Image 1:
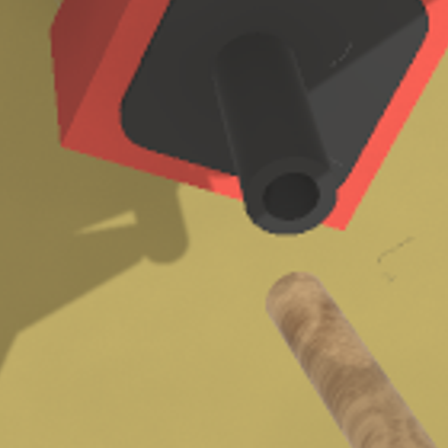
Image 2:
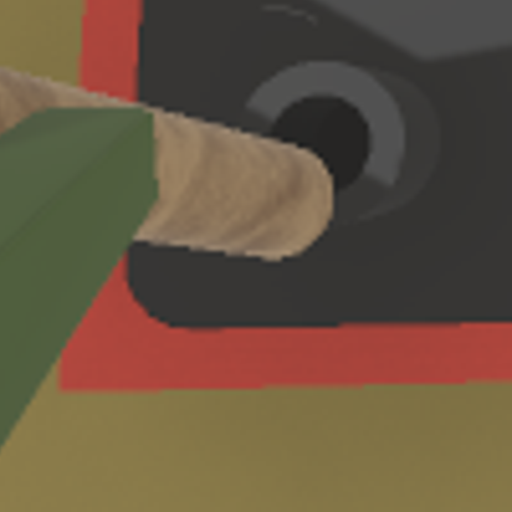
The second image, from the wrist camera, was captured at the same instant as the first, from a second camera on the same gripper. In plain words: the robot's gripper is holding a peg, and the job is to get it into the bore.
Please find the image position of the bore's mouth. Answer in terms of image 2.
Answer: (319, 145)
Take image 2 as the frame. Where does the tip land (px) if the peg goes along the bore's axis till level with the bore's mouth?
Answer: (322, 194)
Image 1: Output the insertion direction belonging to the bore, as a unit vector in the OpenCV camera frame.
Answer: [-0.25, -0.52, 0.81]
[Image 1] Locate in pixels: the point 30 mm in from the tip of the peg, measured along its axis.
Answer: (377, 423)
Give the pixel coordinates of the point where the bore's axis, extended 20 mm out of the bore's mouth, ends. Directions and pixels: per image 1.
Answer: (316, 282)
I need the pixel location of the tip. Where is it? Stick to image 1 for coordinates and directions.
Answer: (293, 296)
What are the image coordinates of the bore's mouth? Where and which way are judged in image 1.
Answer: (291, 196)
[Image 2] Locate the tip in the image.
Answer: (281, 202)
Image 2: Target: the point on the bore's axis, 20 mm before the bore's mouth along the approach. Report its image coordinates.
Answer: (285, 147)
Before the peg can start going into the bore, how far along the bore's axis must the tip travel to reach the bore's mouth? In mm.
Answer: 24 mm
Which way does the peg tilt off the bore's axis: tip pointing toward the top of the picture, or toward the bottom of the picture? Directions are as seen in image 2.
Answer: down
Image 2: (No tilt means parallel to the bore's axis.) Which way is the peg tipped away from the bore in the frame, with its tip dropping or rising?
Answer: dropping
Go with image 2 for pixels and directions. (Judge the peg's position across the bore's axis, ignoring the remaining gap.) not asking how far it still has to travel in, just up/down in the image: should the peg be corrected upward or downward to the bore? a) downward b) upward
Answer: b
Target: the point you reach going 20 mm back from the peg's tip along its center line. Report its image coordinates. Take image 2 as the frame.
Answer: (182, 182)
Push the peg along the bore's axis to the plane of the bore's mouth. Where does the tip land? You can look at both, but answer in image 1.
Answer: (265, 191)
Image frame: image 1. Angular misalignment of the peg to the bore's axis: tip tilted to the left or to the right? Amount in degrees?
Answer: left, 10.4°
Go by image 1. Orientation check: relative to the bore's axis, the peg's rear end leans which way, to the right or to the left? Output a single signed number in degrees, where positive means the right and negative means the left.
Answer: 10.4
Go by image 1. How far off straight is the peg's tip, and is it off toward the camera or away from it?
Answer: 5.0°, away from the camera
